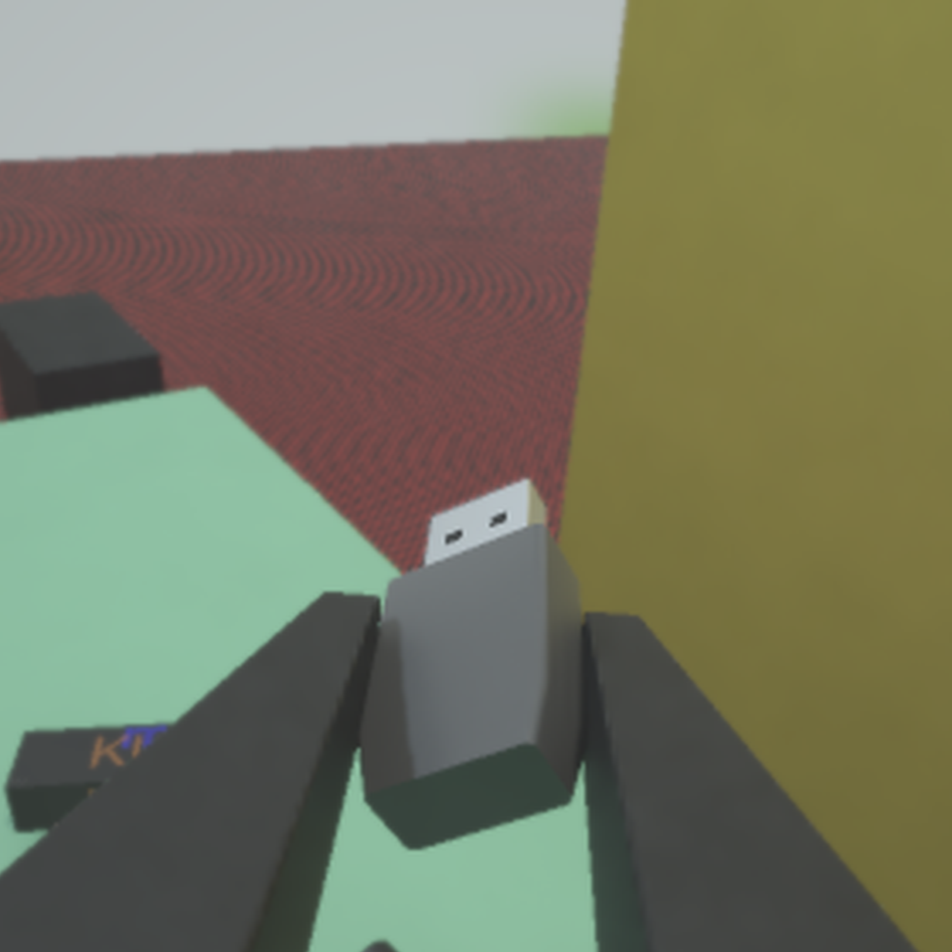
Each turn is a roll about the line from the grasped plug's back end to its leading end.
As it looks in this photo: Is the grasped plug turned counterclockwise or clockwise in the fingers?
Counterclockwise

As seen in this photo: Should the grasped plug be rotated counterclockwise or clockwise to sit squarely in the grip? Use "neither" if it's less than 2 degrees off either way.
Clockwise

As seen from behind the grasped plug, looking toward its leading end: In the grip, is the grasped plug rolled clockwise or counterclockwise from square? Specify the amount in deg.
31 degrees counterclockwise

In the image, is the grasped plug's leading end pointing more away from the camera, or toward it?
Away

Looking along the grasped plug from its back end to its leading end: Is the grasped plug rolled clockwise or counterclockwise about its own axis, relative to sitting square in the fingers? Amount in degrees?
31 degrees counterclockwise
